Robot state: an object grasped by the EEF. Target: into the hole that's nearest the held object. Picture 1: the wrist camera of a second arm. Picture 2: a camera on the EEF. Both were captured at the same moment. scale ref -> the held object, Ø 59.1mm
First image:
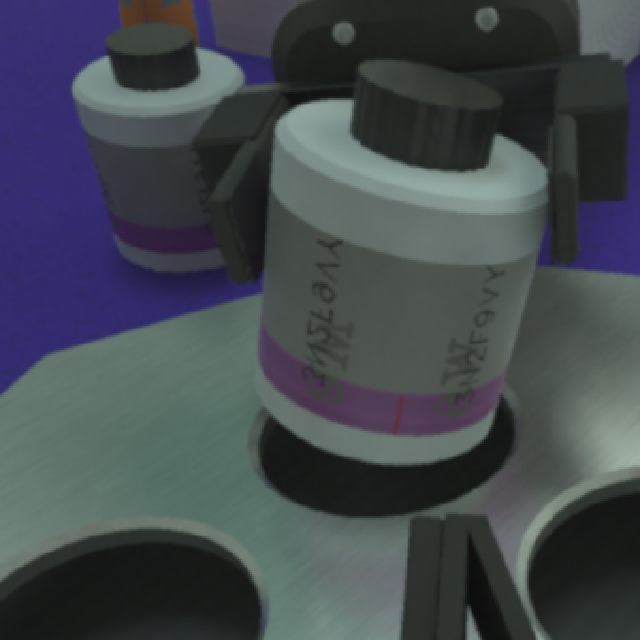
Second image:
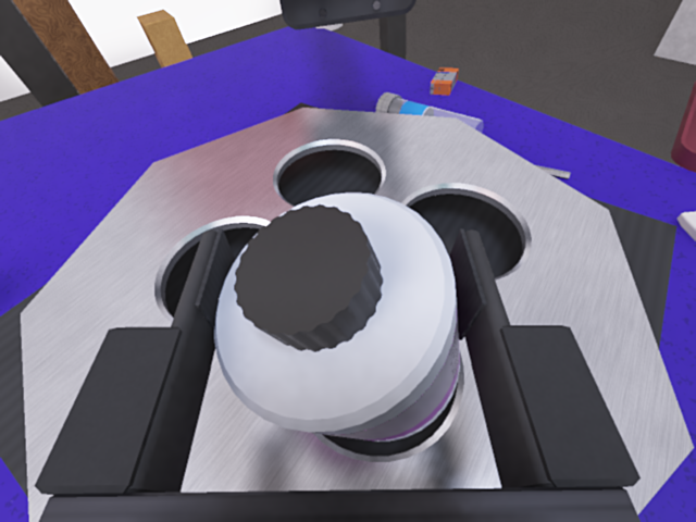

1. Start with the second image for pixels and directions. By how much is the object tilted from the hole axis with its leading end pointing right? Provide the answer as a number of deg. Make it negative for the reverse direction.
14
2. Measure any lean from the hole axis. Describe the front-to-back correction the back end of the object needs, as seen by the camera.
Leaning away from the camera
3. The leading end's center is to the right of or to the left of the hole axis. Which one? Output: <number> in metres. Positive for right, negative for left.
0.0017
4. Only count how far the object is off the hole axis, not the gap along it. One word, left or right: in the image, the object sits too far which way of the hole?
right
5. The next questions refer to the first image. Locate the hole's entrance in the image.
(385, 425)
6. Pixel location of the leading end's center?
(375, 399)
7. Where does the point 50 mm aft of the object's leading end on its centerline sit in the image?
(410, 201)
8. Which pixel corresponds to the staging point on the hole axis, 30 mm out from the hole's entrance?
(370, 320)
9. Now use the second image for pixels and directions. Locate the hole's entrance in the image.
(374, 361)
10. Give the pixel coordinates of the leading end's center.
(379, 354)
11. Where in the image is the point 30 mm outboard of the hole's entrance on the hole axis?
(376, 329)
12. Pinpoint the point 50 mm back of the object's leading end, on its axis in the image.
(337, 306)
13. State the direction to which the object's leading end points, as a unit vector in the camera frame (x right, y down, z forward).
[0.30, 0.48, 0.82]
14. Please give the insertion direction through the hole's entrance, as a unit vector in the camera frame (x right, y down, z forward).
[0.04, 0.60, 0.80]
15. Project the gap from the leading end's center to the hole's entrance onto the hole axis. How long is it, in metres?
0.0078 m
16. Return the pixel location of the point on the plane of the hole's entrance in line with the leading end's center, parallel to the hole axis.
(378, 361)
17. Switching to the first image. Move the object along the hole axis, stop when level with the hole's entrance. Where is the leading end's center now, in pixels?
(379, 424)
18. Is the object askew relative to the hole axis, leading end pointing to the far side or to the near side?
Near side
